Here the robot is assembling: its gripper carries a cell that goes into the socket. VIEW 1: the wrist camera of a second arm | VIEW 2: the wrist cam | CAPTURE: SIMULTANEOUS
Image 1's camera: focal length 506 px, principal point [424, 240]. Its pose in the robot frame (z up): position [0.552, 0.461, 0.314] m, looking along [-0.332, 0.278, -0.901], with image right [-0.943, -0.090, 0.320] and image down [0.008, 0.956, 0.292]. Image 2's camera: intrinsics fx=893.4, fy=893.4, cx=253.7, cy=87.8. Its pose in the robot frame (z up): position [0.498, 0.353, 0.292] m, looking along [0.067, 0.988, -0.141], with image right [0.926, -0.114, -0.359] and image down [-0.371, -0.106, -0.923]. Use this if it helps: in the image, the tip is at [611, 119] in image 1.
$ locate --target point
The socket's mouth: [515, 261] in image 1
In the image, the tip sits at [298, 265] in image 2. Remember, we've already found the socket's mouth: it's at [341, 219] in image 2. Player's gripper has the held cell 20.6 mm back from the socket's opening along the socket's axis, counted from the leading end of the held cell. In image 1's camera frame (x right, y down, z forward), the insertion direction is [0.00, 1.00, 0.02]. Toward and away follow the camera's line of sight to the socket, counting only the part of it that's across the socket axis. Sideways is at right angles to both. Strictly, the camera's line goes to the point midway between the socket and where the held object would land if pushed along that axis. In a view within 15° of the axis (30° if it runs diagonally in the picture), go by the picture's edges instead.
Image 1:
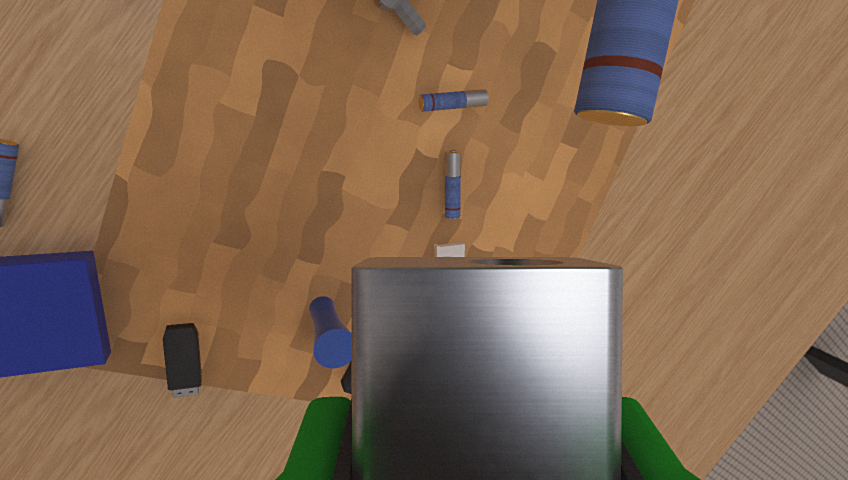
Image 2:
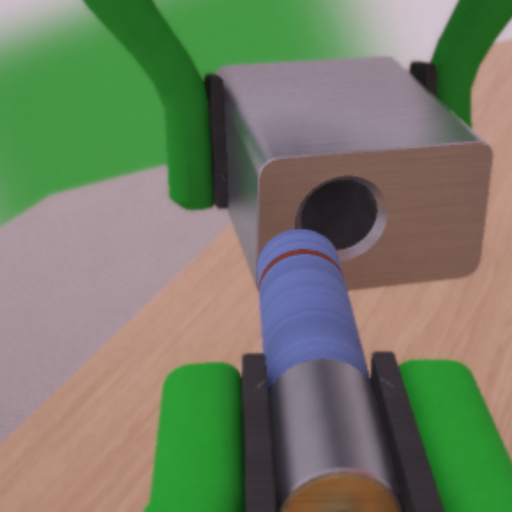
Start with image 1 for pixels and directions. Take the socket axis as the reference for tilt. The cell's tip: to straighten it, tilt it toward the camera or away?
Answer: Toward, by 1.9°.
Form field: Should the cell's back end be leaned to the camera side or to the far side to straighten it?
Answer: The back end should be leaned 1.9° to the far side.
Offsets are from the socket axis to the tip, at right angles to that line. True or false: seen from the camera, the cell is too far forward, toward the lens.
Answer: True
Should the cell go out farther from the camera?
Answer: Yes
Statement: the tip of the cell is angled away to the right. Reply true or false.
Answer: false
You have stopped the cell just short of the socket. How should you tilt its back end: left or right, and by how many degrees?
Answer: Left, 11.2°
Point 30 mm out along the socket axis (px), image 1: [516, 66]
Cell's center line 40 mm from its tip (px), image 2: [334, 490]
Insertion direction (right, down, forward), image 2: [-0.21, -0.35, 0.91]
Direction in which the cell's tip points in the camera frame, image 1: [-0.18, 0.98, 0.11]
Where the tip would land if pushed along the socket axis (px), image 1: [609, 264]
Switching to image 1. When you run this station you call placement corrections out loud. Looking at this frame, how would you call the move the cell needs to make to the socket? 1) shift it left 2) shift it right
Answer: 1
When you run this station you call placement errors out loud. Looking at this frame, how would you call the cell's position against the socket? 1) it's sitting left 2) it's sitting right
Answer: 2
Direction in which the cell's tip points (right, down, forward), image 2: [-0.03, -0.28, 0.96]
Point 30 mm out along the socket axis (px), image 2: [414, 338]
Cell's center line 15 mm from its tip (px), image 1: [634, 10]
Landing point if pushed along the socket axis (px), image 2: [263, 191]
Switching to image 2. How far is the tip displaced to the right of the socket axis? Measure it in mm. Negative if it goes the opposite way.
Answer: -8
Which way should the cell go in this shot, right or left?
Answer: It should go right.
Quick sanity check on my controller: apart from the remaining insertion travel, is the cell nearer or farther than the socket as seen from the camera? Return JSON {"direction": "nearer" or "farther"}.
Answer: {"direction": "nearer"}
